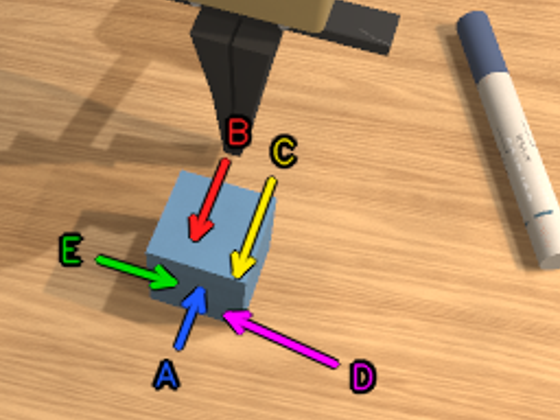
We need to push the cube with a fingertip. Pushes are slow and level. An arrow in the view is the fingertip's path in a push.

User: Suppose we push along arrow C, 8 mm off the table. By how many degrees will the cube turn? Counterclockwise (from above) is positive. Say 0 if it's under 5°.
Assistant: -26
